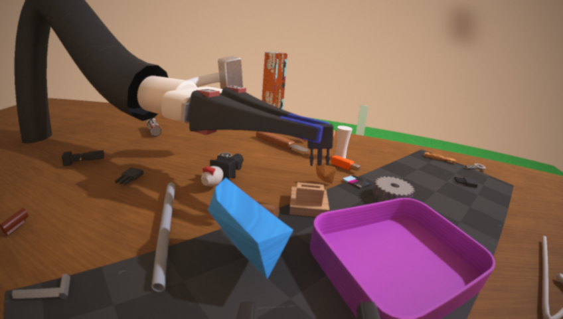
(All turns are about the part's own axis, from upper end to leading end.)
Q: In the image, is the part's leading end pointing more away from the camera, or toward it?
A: Away
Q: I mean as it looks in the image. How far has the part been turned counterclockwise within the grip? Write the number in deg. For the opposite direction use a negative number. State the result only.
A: 27
